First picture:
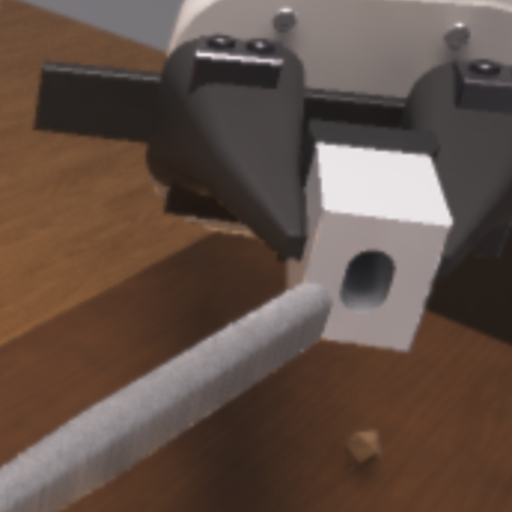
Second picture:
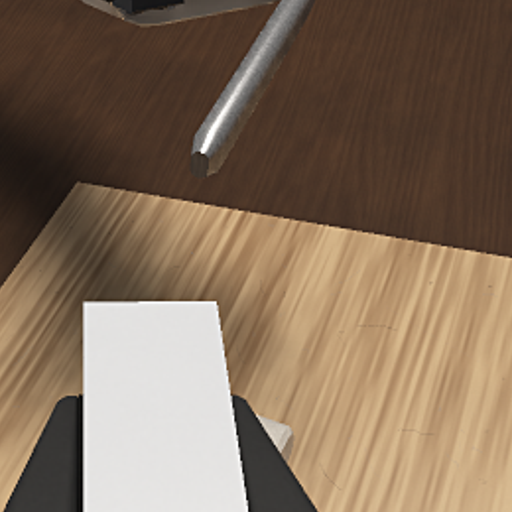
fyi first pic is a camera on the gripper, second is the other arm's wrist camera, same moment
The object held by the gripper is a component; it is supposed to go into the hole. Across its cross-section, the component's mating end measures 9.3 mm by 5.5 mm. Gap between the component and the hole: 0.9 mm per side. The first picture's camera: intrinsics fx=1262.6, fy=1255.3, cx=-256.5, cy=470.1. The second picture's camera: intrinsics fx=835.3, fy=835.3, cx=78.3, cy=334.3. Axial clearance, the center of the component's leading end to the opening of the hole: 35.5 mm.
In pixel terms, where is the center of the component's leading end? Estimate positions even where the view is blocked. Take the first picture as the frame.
(318, 306)
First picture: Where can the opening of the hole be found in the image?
(367, 281)
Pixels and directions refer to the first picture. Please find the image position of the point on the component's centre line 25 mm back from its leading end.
(236, 358)
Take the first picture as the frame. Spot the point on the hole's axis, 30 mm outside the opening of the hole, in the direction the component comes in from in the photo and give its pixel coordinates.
(379, 359)
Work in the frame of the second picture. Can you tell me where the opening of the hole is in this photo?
(146, 352)
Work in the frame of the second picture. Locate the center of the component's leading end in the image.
(199, 165)
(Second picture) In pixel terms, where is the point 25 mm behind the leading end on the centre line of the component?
(244, 91)
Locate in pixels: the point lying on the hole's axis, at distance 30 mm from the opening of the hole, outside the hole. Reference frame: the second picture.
(138, 225)
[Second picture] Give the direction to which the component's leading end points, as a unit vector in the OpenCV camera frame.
[-0.43, 0.68, -0.59]
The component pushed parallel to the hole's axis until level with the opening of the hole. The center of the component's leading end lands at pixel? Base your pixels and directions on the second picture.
(222, 311)
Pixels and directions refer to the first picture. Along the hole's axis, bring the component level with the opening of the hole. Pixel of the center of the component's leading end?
(312, 221)
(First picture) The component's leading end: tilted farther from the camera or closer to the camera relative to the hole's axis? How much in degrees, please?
10° farther
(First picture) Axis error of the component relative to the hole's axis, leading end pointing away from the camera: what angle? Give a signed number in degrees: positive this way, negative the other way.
+10
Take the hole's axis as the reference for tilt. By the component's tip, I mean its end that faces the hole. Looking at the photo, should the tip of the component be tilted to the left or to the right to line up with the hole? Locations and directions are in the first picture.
To the left.
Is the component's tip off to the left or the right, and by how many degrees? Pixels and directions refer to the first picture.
The right, 23°
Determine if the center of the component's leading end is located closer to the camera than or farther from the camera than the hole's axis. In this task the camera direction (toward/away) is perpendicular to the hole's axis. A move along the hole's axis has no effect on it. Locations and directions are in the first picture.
Closer
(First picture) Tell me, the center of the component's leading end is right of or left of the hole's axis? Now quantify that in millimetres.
6.9 mm left
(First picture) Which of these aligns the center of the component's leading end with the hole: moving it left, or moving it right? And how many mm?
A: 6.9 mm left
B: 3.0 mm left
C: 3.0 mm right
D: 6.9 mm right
D
